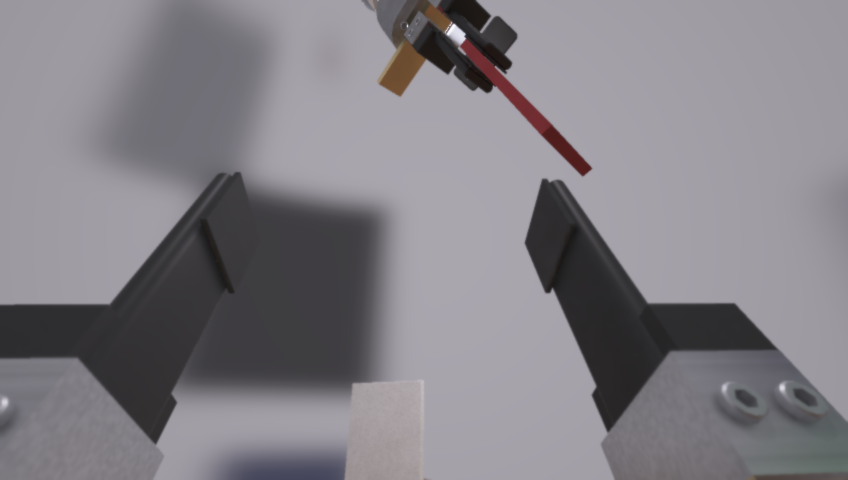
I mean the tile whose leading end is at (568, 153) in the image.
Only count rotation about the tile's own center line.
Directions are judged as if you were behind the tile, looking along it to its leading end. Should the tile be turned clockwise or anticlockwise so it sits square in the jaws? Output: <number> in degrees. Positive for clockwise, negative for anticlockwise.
+4

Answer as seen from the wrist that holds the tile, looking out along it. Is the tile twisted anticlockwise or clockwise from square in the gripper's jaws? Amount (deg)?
4 degrees anticlockwise

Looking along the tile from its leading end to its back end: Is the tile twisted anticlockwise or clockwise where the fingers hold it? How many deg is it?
4 degrees clockwise
